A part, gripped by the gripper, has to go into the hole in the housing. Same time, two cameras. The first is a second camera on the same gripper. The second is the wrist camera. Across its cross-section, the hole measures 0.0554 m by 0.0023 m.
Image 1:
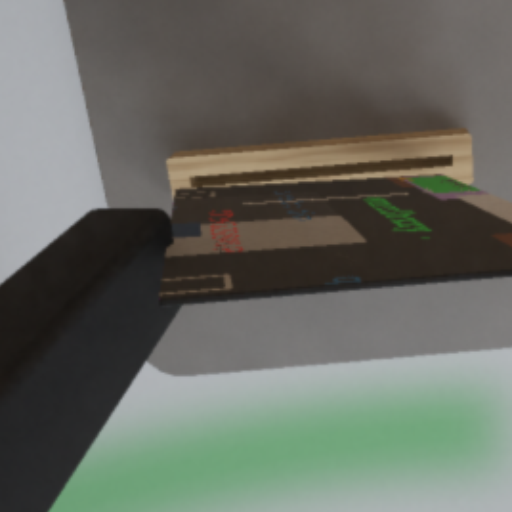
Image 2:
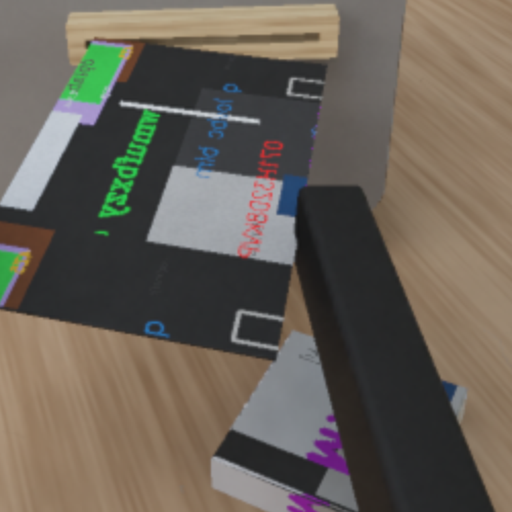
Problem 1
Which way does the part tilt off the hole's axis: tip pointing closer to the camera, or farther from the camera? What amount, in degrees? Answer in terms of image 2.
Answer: 5 degrees closer
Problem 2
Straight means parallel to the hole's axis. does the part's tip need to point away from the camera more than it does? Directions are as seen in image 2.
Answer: yes
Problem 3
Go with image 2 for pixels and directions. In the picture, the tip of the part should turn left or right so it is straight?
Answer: left
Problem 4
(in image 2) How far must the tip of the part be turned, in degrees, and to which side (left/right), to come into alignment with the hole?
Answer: 11 degrees, left
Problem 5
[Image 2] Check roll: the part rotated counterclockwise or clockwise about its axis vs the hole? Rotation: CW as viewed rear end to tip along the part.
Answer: clockwise
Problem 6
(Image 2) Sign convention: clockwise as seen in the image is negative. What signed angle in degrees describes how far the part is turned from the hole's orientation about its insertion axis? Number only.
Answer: -4
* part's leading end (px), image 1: [313, 183]
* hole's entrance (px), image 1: [322, 171]
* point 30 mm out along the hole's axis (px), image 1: [314, 208]
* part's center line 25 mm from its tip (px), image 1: [332, 200]
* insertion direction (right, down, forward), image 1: [-0.05, -0.38, 0.93]
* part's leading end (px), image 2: [208, 51]
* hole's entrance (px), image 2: [201, 41]
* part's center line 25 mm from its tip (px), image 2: [185, 112]
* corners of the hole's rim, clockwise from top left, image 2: [84, 40], [320, 32], [319, 42], [85, 49]
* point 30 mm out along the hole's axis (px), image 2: [201, 101]
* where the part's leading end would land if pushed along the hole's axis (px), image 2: [207, 38]
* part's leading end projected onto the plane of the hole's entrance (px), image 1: [315, 175]
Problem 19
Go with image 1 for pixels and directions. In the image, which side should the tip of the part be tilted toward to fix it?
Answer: Right
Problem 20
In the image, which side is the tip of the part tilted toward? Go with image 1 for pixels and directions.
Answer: Left
